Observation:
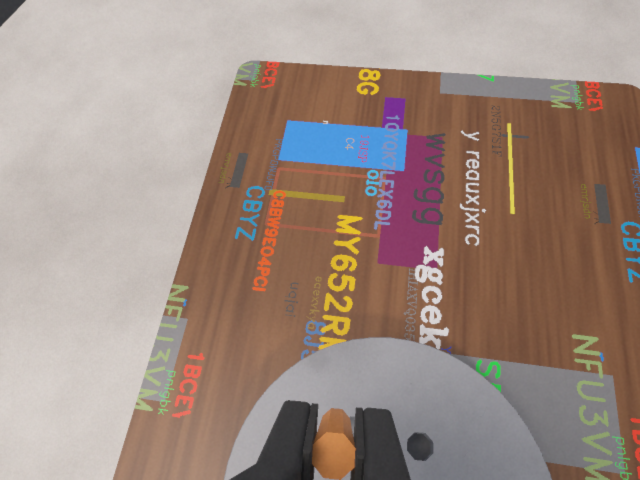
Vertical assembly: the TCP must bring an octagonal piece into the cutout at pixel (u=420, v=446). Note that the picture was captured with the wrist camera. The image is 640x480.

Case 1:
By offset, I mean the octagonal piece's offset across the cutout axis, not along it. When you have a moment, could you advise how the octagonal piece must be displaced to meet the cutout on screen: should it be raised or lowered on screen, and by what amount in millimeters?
Lowered, 6.6 mm

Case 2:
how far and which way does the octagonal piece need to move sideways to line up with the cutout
32.9 mm right

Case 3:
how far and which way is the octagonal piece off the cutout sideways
32.9 mm left

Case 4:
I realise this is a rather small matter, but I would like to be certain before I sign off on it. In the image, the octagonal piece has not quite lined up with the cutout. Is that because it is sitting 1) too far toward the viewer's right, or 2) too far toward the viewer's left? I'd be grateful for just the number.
2

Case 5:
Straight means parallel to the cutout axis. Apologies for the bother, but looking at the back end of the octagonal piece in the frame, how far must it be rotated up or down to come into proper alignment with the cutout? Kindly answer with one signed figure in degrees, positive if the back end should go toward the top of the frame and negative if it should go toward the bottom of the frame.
+11°
